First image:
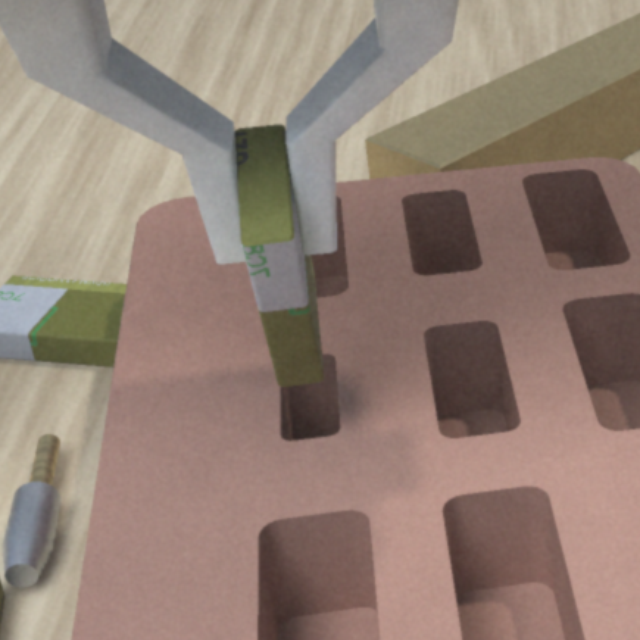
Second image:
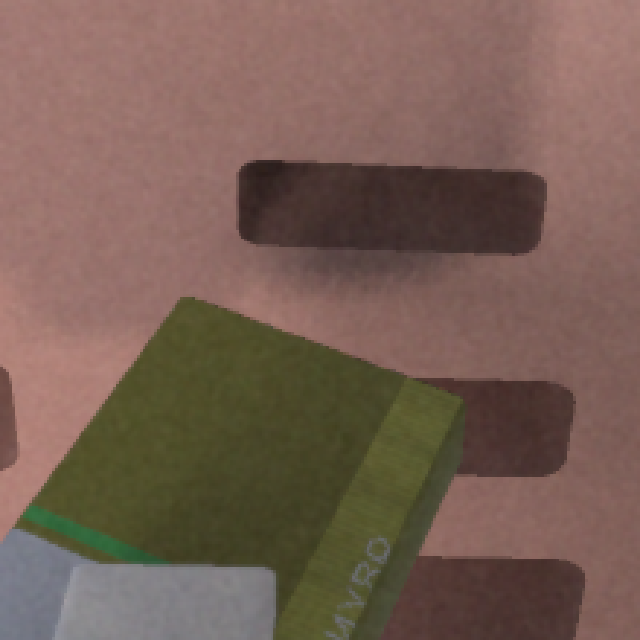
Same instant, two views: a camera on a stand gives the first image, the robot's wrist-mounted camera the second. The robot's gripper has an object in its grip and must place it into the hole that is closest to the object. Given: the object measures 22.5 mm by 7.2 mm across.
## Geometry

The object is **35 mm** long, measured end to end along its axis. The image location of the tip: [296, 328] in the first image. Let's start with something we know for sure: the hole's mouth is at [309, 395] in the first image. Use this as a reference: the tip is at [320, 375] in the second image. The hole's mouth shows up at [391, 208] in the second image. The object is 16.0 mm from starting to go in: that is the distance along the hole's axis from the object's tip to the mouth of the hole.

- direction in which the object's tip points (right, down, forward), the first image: [-0.05, 0.58, 0.81]
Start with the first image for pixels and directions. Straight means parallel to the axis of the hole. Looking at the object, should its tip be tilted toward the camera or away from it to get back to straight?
toward
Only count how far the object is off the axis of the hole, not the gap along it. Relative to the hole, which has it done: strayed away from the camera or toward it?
toward
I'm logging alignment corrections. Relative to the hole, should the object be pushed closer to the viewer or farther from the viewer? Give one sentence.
It should be pushed farther from the viewer.
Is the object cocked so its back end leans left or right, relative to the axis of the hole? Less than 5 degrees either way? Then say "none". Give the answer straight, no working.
none
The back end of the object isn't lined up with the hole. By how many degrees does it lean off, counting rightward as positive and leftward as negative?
-2.2°
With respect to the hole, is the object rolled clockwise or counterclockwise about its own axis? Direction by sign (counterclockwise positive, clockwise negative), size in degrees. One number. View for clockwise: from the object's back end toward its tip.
0.0
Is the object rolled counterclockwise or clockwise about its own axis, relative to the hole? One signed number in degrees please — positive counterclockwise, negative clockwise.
0.0
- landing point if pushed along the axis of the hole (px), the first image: [309, 409]
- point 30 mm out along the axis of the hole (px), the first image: [284, 240]
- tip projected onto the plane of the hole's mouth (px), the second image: [339, 206]
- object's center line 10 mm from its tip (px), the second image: [251, 492]
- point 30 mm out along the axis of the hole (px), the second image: [366, 565]
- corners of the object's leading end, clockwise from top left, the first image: [270, 277], [314, 271], [325, 383], [278, 389]
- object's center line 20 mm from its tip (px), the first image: [278, 249]
